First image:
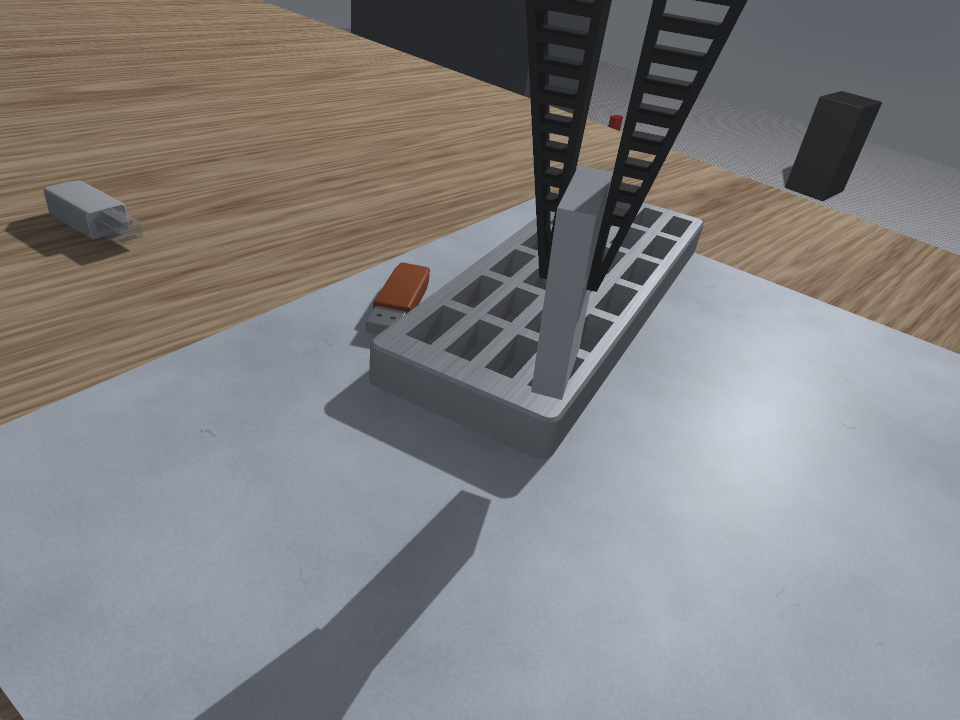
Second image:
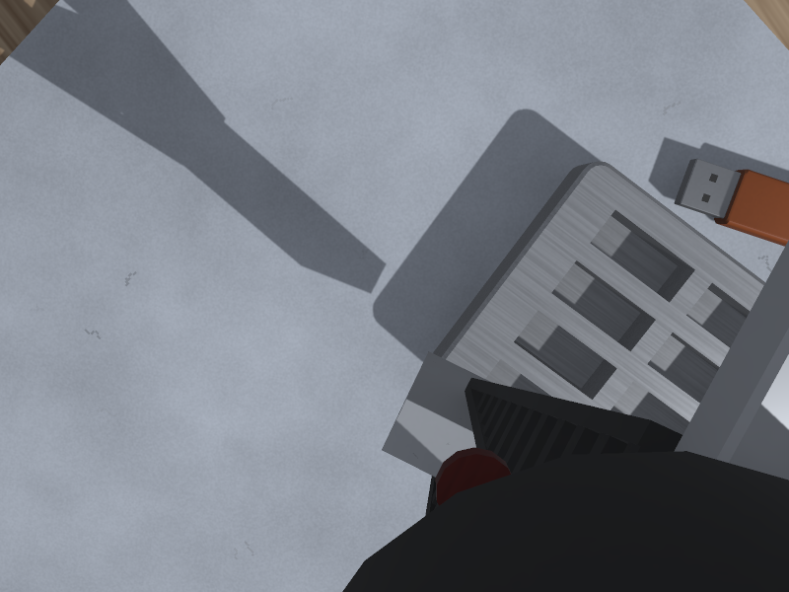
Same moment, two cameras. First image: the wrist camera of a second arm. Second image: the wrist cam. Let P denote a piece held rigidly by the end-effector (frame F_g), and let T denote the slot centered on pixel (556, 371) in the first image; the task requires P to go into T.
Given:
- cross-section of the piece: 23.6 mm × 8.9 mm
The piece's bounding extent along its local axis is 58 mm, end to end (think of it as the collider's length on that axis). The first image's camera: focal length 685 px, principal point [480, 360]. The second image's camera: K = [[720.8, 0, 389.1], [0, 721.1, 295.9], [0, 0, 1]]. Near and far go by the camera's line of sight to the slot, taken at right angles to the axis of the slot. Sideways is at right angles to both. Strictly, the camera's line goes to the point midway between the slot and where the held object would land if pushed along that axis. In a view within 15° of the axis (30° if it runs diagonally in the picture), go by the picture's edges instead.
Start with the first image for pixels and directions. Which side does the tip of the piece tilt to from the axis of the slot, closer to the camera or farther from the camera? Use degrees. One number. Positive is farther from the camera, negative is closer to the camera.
+7

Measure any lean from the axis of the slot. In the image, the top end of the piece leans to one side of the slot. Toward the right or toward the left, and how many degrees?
Toward the left, 2°

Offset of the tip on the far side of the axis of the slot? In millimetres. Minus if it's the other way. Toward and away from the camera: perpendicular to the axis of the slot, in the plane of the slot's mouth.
-17.8

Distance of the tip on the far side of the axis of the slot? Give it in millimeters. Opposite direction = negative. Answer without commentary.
-17.8

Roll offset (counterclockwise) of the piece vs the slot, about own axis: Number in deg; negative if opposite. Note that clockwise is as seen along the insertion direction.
+11

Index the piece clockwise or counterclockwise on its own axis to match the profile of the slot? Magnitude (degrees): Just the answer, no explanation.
clockwise, 11°
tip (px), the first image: [556, 369]
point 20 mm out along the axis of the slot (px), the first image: [568, 319]
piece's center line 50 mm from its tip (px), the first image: [582, 217]
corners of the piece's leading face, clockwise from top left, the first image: [550, 341], [579, 348], [562, 400], [531, 392]
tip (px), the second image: [466, 391]
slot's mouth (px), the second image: [527, 403]
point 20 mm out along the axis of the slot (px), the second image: [543, 427]
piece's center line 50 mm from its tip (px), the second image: [464, 446]
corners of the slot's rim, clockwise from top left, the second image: [500, 358], [579, 416], [554, 447], [476, 390]
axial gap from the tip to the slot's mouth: 13.0 mm
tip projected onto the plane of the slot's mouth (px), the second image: [461, 377]
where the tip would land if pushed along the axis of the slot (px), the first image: [548, 404]

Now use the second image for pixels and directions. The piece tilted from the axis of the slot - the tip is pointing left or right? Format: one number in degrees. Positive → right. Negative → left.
+3

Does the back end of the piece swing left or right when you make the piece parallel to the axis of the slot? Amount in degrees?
right, 3°

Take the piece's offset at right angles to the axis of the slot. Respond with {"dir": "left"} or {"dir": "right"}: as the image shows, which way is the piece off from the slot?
{"dir": "left"}
